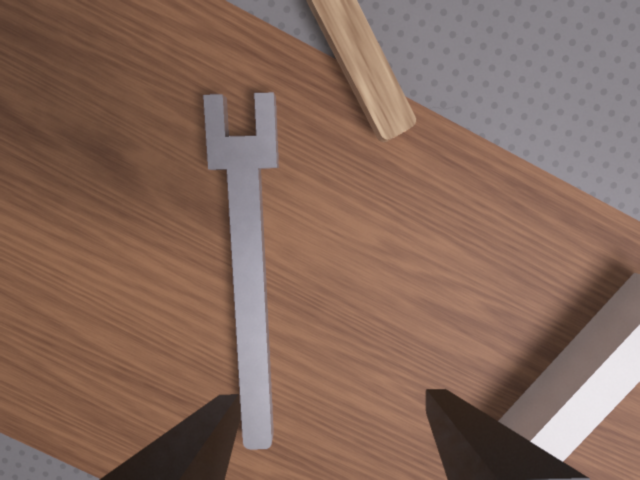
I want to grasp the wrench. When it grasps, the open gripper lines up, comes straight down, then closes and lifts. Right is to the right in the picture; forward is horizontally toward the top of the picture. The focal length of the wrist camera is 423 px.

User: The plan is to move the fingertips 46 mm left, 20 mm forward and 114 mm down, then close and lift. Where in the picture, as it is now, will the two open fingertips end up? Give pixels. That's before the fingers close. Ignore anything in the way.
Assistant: [197, 267] and [297, 264]

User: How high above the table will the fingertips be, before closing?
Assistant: 18 mm

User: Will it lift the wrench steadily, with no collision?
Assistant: No.

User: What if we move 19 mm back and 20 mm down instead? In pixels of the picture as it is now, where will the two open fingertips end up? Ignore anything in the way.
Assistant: [252, 426] and [410, 422]

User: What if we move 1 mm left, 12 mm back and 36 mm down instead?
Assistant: [256, 387] and [401, 383]

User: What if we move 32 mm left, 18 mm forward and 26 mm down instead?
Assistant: [166, 319] and [323, 315]

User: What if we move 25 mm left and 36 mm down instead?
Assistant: [193, 357] and [338, 353]

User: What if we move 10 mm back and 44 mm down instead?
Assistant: [262, 372] and [399, 368]

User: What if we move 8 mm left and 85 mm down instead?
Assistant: [258, 317] and [371, 314]

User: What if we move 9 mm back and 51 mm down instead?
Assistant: [265, 363] and [397, 360]
